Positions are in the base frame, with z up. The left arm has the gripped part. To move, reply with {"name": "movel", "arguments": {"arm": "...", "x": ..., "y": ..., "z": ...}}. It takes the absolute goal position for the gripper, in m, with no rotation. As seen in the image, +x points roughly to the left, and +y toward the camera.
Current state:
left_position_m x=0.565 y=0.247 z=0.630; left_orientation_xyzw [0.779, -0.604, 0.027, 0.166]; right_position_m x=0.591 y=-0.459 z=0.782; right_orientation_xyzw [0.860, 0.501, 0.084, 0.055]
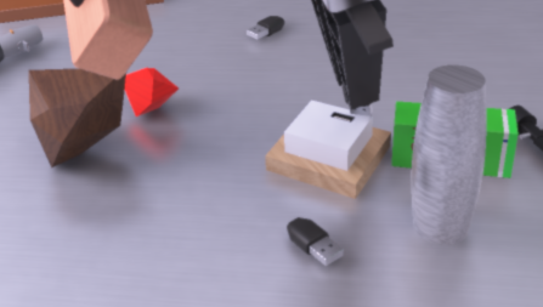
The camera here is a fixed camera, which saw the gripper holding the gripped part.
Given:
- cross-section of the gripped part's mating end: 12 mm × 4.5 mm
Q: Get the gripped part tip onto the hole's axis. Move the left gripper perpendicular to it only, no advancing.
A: {"name": "movel", "arguments": {"arm": "left", "x": 0.576, "y": 0.248, "z": 0.630}}

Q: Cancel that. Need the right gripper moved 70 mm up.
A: {"name": "movel", "arguments": {"arm": "right", "x": 0.591, "y": -0.459, "z": 0.852}}
